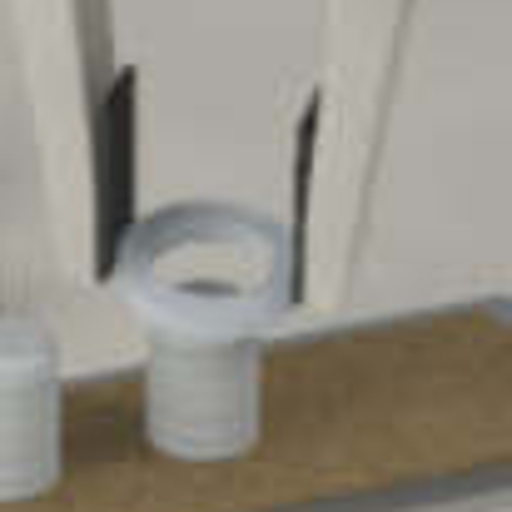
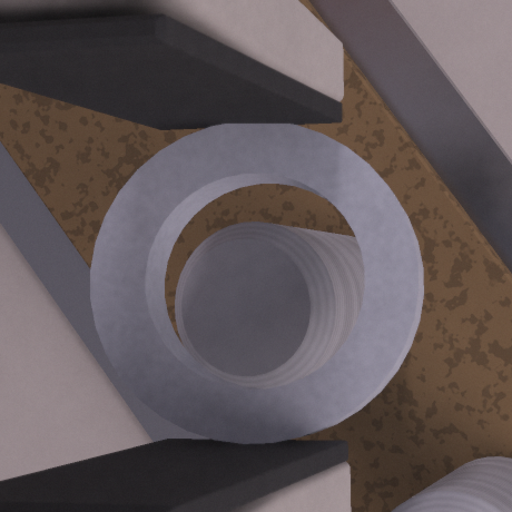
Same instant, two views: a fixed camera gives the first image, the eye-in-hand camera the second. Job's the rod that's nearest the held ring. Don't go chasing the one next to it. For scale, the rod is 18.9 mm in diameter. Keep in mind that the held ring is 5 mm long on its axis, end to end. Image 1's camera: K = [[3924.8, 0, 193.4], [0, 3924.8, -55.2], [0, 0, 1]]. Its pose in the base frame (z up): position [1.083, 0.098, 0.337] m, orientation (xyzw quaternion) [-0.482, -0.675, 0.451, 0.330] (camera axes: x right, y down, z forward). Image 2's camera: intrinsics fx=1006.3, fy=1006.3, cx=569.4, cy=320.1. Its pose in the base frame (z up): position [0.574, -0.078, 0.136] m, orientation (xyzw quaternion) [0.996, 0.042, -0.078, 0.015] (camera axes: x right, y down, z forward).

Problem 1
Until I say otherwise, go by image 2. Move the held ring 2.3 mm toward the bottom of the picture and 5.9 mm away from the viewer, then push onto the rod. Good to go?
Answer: No. Tilt the held ring's back end 4.7° toward the bottom of the picture and 11.4° away from the viewer, pivoting on its leading end. Then make that move, and slide it straight on.
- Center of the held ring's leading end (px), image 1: (209, 281)
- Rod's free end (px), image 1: (204, 299)
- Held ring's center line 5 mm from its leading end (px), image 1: (211, 257)
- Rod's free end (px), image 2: (245, 307)
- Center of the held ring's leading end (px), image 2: (269, 285)
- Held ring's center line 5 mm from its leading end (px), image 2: (255, 280)
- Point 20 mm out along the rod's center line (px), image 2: (137, 310)
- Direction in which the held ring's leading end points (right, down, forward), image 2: [-0.04, 0.06, 1.00]
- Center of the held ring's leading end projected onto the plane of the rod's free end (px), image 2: (297, 286)
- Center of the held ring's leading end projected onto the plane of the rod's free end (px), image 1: (209, 316)

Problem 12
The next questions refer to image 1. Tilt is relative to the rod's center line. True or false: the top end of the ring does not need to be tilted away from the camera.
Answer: False

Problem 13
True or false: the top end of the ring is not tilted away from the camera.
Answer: True

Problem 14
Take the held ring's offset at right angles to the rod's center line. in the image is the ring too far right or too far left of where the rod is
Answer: too far right

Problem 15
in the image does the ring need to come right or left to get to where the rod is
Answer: left

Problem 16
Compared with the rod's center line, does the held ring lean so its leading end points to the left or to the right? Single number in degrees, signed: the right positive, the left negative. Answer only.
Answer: -2.0

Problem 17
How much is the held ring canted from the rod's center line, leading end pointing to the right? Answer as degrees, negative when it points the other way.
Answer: -2.0
